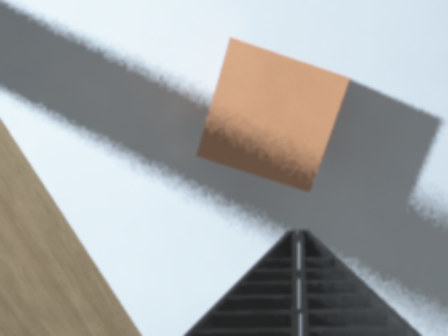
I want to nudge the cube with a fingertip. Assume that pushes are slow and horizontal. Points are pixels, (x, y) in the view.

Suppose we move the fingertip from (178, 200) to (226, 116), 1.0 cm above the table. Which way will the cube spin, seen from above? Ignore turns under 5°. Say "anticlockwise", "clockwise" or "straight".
clockwise
